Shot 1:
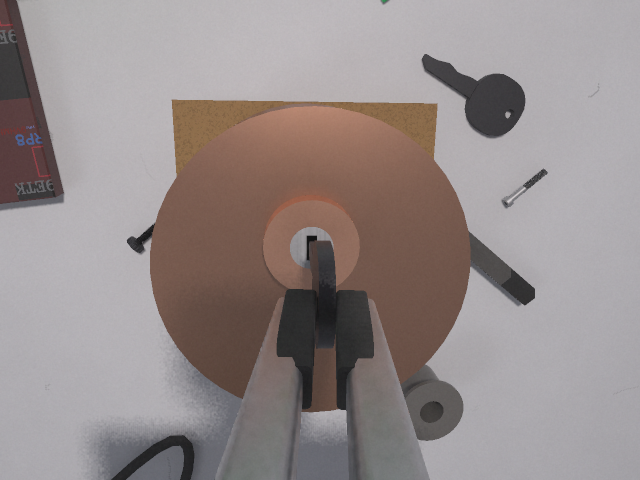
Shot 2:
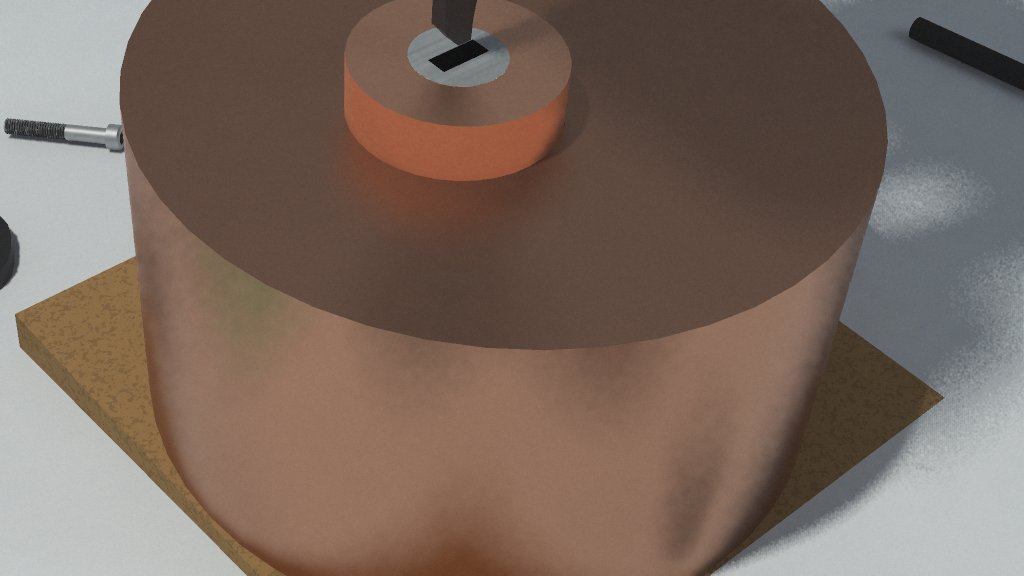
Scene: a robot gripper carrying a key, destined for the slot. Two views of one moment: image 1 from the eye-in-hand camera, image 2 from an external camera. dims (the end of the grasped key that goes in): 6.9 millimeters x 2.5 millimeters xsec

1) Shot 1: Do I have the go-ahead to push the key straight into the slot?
Yes. It's lined up and straight, so push it straight in.
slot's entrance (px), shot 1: (311,248)
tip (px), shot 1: (313,250)
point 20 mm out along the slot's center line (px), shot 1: (315,269)
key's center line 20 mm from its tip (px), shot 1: (317,271)
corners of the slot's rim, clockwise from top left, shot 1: (306,235), (317,235), (316,260), (306,260)
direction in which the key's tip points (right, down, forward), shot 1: [-0.08, -0.27, 0.96]
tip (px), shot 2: (458,38)
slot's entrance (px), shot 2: (458,55)
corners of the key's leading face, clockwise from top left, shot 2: (445,36), (458,30), (471,39), (458,45)
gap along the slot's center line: 2.6 mm
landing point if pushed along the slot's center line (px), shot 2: (457,54)
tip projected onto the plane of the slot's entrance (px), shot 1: (312,247)
